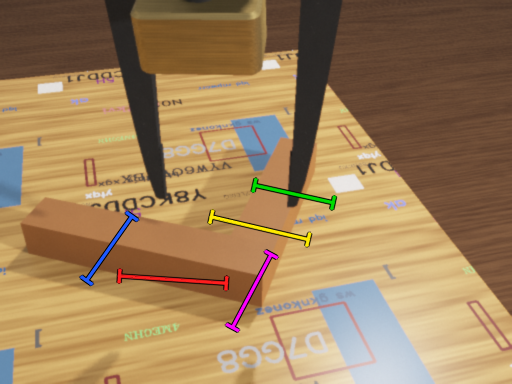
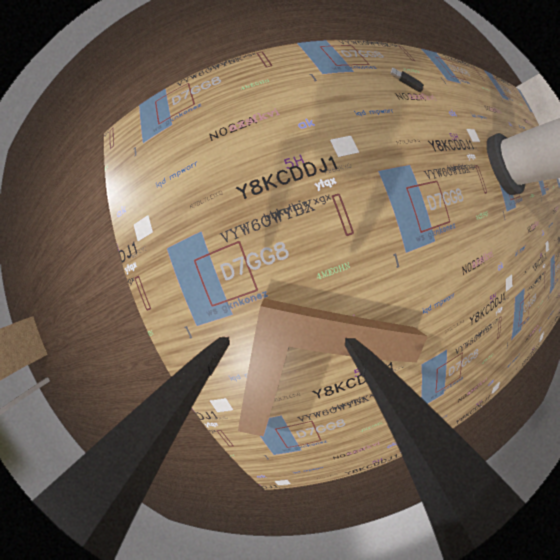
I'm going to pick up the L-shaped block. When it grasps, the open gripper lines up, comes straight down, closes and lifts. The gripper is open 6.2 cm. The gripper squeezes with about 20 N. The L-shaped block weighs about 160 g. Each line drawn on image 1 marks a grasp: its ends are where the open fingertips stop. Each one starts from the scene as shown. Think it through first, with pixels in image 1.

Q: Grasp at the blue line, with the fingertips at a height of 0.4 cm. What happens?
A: Open fingertips: (86, 280) and (131, 216)
Way in: clear.
The fingers overlap it by 2.0 cm from their tips.
Width at the pads: 2.6 cm
Once gripped, the pads press on it head-on.
Weight: about 160 g
Center of mass: (207, 226), 6.1 cm horizontally from the middle of where it's gripped
The pads can hold that.
Answer: It's held firmly, and lifts cleanly.

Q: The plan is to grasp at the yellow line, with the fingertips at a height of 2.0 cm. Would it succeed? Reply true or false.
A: Open fingertips: (211, 216) and (308, 239)
Way in: clear.
The fingers overlap it by 0.4 cm from their tips.
Width at the pads: 2.6 cm
Once gripped, the pads press on it head-on.
Weight: about 160 g
Center of mass: (207, 226), 3.5 cm horizontally from the middle of where it's gripped
The pads can hold that.
Answer: true
